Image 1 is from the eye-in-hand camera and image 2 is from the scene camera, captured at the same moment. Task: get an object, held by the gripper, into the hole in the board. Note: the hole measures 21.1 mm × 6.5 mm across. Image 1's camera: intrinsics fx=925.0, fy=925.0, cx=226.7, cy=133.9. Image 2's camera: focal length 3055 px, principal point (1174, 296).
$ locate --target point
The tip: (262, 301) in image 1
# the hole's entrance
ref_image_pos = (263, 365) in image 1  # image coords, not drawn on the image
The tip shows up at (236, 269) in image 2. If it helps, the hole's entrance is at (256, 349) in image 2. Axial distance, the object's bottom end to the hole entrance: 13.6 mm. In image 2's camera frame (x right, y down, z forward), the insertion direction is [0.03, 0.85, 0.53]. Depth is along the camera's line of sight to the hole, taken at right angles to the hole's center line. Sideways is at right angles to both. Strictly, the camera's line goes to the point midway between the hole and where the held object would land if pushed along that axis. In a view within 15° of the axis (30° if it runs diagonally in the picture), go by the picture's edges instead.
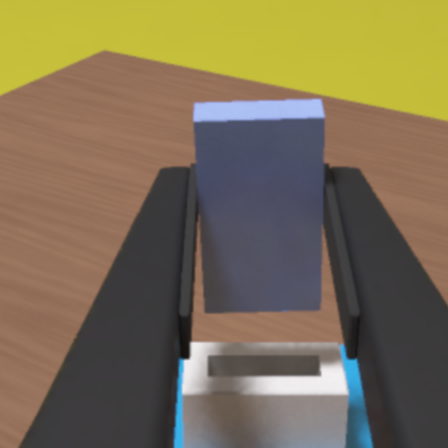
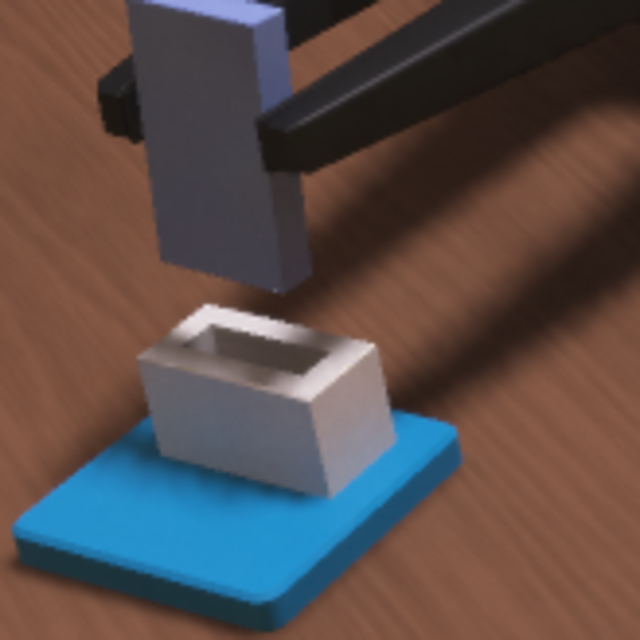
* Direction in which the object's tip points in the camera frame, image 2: [-0.03, 0.89, 0.46]
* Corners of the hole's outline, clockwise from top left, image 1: (207, 355), (318, 355), (322, 376), (206, 376)
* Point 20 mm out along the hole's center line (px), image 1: (265, 274)
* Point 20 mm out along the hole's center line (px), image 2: (227, 226)
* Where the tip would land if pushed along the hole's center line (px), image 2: (255, 352)
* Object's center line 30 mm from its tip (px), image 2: (211, 68)
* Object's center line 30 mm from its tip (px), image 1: (259, 160)

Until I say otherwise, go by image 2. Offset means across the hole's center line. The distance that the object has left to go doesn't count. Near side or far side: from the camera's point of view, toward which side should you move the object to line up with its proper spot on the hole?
Far side

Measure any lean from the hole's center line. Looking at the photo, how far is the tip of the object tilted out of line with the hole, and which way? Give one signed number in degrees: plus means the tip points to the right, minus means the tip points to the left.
-5°
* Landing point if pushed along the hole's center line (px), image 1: (261, 363)

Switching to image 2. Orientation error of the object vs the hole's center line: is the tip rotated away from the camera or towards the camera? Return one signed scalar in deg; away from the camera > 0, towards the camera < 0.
-3
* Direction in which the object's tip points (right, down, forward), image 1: [0.03, 0.87, 0.49]

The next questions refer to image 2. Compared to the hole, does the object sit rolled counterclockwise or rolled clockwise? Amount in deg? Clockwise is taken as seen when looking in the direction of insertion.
0°

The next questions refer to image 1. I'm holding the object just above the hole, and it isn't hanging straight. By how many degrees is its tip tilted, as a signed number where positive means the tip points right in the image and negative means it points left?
2°

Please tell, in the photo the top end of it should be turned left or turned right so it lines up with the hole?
right

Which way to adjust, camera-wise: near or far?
Near.

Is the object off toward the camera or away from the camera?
away from the camera
